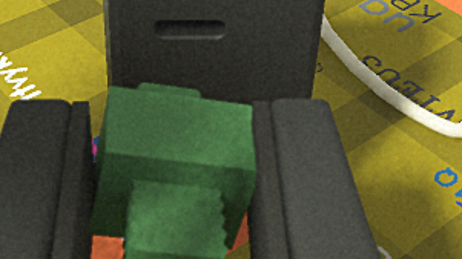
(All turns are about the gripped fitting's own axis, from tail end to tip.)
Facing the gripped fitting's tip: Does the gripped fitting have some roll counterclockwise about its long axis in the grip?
Yes
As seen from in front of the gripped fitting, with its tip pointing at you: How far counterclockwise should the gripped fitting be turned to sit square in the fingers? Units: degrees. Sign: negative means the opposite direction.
-11
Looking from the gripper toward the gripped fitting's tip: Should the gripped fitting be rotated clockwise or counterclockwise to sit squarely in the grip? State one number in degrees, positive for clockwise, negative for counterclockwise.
-11
